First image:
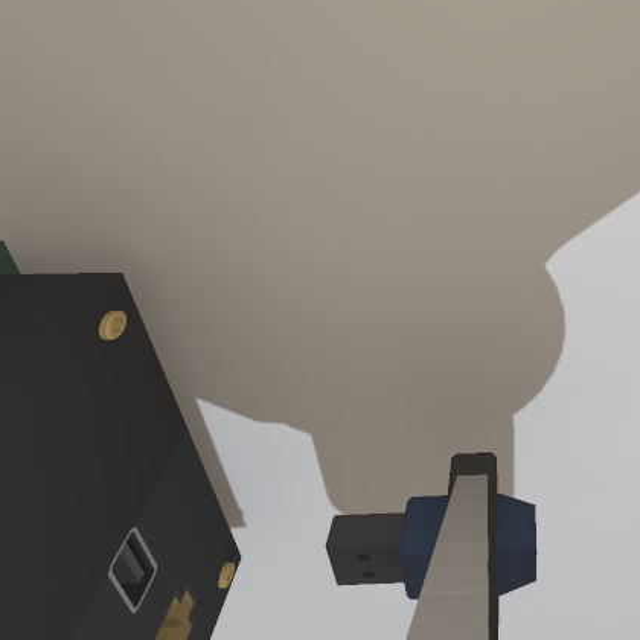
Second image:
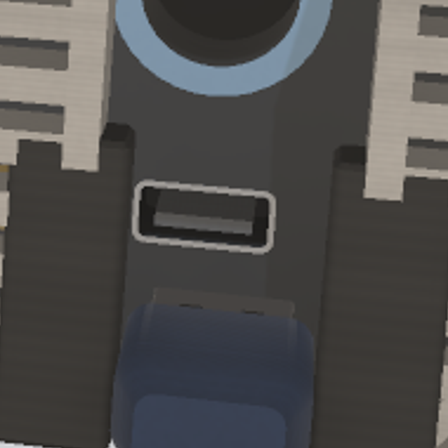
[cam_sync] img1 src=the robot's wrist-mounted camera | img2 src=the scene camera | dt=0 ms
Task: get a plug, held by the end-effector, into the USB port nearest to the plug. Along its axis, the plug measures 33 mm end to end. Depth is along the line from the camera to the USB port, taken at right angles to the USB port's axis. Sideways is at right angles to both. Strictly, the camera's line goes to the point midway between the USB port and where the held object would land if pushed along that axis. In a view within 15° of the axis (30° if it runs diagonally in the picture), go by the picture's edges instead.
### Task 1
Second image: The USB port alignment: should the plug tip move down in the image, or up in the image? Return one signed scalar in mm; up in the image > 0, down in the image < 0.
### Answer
0
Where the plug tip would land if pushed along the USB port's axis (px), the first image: [128, 557]
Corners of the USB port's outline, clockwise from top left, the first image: [132, 529], [155, 570], [135, 609], [110, 569]
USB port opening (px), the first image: [134, 570]
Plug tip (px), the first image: [335, 550]
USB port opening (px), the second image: [203, 216]
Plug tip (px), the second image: [221, 317]
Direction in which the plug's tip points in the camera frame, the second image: [0.26, -0.18, 0.95]
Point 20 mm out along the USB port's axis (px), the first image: [256, 565]
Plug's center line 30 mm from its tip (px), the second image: [209, 426]
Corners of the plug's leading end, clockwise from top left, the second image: [155, 285], [293, 300], [289, 348], [151, 333]
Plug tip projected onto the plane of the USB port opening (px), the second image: [236, 222]
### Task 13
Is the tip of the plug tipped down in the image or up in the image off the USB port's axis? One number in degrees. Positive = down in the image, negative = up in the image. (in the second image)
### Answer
0
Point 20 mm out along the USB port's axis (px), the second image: [192, 270]
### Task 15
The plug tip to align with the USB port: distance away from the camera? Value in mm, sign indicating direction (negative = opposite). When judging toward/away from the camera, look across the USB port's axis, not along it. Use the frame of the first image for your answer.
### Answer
3
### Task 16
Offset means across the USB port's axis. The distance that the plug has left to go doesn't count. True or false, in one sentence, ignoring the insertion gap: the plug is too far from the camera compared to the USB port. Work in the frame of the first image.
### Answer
False, it is not too far from the camera.
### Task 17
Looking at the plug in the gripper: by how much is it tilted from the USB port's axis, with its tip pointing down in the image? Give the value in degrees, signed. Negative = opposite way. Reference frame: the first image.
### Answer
0
